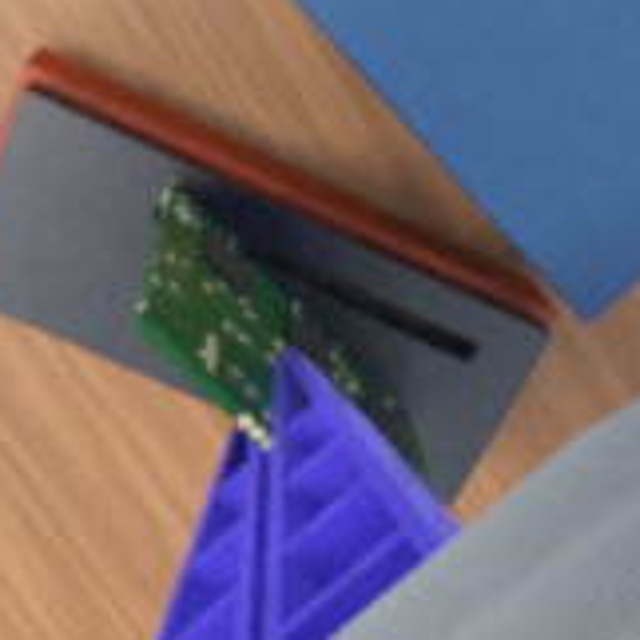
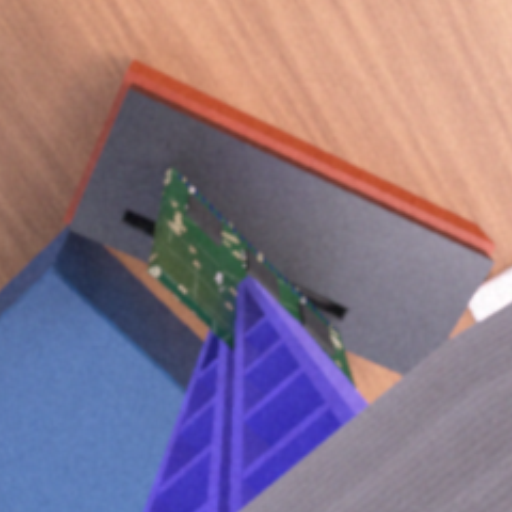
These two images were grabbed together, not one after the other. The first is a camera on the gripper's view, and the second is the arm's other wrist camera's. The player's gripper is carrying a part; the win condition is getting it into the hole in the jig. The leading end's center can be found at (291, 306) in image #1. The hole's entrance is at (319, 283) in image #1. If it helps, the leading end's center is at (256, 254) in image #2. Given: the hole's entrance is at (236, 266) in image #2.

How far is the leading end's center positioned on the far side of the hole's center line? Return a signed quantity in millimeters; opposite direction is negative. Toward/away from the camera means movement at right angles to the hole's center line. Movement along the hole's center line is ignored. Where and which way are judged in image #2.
-2.5

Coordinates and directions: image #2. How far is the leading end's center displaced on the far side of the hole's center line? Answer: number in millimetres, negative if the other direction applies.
-2.5

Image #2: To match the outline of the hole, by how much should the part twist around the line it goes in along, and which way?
Anticlockwise, 20°.

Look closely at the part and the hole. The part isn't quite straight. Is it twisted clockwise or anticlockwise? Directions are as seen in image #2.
clockwise

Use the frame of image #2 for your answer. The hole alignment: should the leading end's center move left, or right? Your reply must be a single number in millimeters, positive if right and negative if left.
-3.8

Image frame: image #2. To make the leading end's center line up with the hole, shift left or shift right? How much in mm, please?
Left, 3.8 mm
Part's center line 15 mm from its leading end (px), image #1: (295, 346)
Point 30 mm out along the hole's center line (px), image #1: (332, 364)
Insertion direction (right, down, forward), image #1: [-0.02, -0.39, 0.92]
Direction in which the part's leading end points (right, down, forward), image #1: [-0.02, -0.39, 0.92]
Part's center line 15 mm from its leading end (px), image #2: (259, 282)
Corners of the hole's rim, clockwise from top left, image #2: (127, 210), (346, 309), (340, 319), (122, 222)
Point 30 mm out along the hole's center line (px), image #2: (240, 328)
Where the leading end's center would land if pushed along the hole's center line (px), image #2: (255, 252)
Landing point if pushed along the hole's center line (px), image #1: (291, 304)

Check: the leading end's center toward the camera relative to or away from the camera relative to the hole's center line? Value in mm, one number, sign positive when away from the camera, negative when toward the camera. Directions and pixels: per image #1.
2.3

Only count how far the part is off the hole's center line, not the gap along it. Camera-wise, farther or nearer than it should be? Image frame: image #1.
Farther
